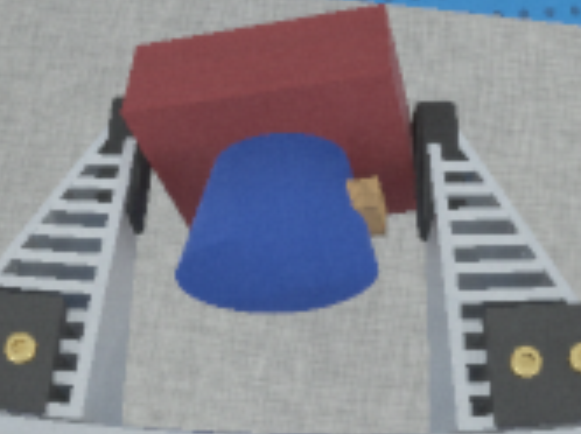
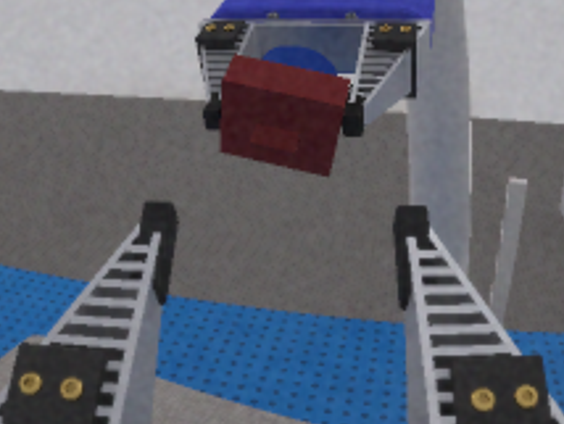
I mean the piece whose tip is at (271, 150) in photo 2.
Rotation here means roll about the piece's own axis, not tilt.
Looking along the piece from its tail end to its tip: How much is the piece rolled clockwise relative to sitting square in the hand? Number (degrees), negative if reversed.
-13.6

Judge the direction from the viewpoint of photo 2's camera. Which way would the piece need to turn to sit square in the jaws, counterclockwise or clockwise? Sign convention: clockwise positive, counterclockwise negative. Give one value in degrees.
-13.6

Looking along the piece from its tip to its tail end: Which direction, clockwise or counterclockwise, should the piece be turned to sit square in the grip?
counterclockwise

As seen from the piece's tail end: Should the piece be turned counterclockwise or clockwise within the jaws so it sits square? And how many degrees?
13.6° clockwise
